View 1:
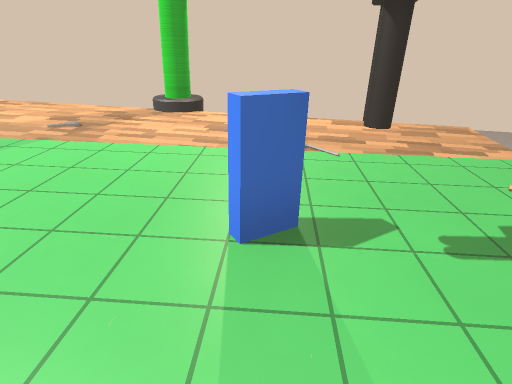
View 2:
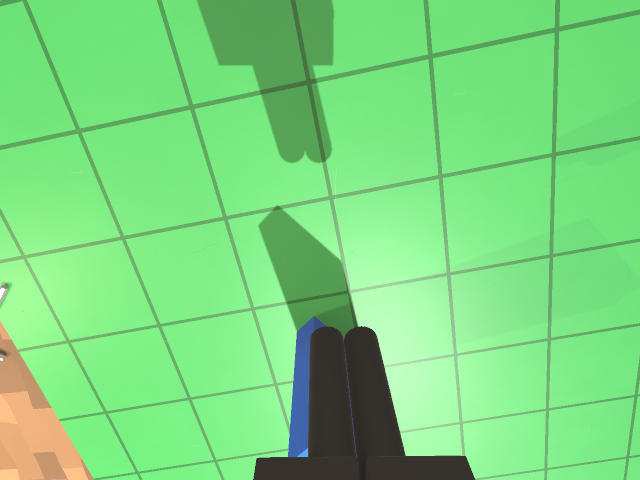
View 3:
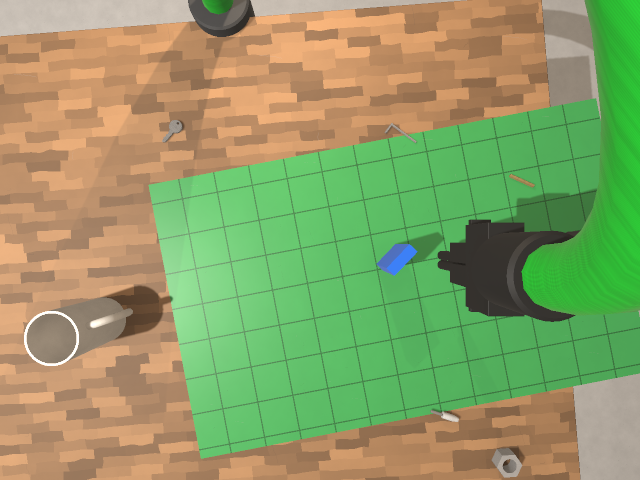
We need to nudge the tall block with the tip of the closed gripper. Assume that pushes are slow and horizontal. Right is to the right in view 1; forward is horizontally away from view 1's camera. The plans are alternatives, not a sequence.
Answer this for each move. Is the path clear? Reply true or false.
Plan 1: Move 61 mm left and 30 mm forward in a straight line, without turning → false
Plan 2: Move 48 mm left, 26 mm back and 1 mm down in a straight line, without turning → true
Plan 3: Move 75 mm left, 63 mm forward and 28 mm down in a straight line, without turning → false
